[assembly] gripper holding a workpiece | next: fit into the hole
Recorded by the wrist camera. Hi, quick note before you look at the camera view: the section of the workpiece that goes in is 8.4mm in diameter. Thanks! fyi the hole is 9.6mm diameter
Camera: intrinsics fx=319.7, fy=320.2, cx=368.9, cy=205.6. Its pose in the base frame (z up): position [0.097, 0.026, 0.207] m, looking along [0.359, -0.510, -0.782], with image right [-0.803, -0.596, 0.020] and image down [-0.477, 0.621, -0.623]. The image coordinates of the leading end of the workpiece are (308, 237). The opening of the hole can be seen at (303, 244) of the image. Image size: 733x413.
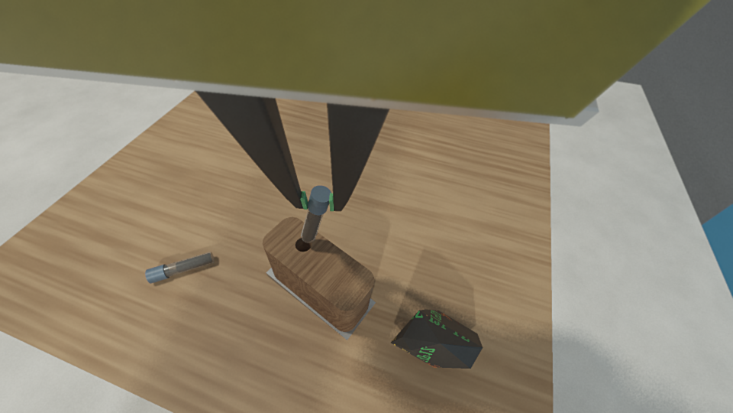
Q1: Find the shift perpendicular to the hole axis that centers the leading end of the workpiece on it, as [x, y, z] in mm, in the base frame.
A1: [2.0, 2.5, 0.2]
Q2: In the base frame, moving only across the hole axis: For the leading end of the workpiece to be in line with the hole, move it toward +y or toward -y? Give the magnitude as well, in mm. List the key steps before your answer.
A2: Move to the right ≈ -3.2 mm, along [-0.63, -0.78, -0.05]
Move away from the viewer ≈ 0.0 mm, along [0.77, -0.63, 0.06]
y: -3.2 × -0.78 + 0.0 × -0.63 = 2.5 mm
=> 2.5 mm +y
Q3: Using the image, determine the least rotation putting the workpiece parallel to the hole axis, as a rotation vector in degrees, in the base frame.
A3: [-9, 10, -1]
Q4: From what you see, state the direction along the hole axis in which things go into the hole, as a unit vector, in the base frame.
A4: [0.08, 0.00, -1.00]
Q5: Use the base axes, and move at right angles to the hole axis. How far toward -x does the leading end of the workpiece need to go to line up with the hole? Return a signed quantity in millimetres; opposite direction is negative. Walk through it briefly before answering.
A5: Move to the right ≈ -3.2 mm, along [-0.63, -0.78, -0.05]
Move away from the viewer ≈ 0.0 mm, along [0.77, -0.63, 0.06]
x: -3.2 × -0.63 + 0.0 × 0.77 = 2.0 mm
=> -2.0
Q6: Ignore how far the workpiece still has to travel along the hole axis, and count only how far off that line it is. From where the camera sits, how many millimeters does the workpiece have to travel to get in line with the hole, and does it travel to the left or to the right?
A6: 3.2 mm, to the left
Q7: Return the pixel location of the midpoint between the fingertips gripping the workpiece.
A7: (319, 206)
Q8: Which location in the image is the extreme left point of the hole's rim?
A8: (295, 246)
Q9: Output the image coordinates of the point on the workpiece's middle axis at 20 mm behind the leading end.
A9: (314, 217)
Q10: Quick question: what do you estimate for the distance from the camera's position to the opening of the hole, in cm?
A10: 19.3 cm
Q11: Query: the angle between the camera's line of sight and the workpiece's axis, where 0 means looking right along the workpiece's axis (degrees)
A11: 31
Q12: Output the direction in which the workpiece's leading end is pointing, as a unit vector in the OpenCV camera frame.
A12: [-0.30, 0.57, 0.76]
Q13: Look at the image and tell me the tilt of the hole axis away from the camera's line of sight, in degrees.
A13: 30
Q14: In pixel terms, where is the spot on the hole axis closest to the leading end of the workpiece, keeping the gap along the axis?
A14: (302, 238)
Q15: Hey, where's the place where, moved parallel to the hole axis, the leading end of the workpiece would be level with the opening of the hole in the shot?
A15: (309, 243)
